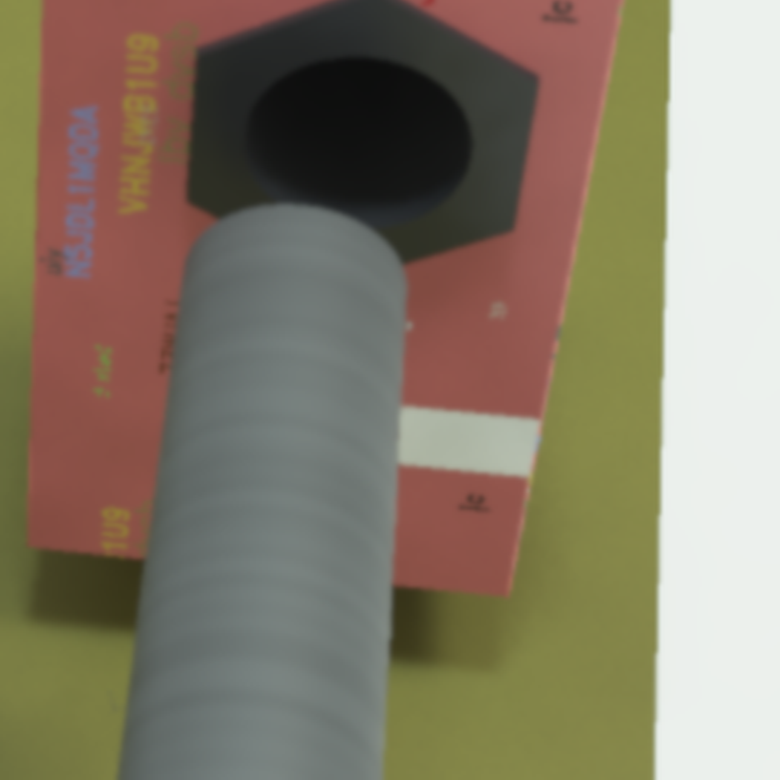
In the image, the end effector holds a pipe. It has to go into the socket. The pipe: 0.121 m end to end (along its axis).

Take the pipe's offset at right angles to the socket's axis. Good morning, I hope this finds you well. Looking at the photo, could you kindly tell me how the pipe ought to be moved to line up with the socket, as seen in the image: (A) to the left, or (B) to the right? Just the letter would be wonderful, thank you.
B
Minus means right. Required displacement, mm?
-5.1 mm
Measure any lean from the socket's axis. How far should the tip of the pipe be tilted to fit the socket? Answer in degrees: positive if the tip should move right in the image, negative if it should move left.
-2°
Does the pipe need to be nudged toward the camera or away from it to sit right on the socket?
Toward it
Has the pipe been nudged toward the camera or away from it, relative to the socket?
Away from it
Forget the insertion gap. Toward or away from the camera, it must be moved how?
Toward the camera
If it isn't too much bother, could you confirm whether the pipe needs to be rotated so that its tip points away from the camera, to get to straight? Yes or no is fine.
Yes
